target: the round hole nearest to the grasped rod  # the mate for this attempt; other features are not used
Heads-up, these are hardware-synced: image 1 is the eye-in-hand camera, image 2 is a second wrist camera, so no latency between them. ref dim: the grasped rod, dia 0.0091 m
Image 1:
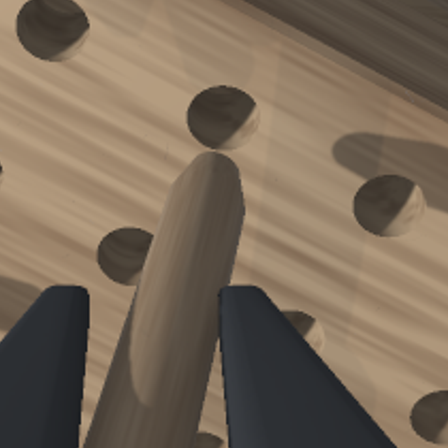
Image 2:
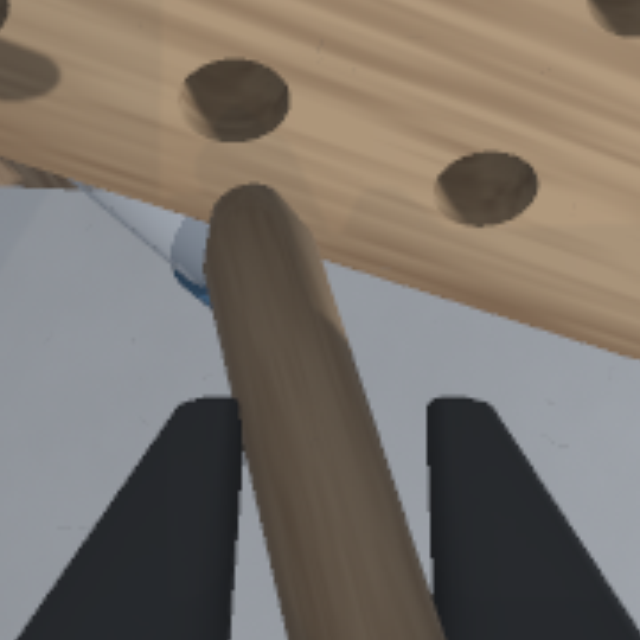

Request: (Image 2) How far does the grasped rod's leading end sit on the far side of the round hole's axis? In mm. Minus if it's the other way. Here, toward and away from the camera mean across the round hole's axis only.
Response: 1
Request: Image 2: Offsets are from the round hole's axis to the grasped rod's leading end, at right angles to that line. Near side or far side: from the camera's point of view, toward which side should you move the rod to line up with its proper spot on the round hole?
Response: Near side
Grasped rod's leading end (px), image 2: (247, 212)
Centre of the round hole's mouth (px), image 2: (233, 101)
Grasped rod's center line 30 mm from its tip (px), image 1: (152, 398)
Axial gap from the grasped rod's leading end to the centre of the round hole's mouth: 12 mm
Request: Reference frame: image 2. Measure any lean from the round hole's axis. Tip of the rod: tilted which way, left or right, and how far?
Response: 10° to the left
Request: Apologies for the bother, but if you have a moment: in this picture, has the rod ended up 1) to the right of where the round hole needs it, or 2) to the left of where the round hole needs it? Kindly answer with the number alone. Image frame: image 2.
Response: 1
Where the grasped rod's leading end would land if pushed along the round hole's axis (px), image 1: (215, 113)
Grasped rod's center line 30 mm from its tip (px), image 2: (334, 526)
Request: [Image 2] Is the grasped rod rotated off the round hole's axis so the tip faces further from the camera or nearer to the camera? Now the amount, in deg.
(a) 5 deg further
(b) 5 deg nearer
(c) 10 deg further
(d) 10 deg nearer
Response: a
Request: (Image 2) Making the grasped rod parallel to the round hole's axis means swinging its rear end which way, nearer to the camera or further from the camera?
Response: Further
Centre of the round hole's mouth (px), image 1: (223, 118)
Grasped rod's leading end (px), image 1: (215, 172)
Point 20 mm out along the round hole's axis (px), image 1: (224, 221)
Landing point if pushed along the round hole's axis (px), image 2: (247, 106)
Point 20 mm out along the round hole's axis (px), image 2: (233, 281)
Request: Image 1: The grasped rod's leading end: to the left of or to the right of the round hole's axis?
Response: Left
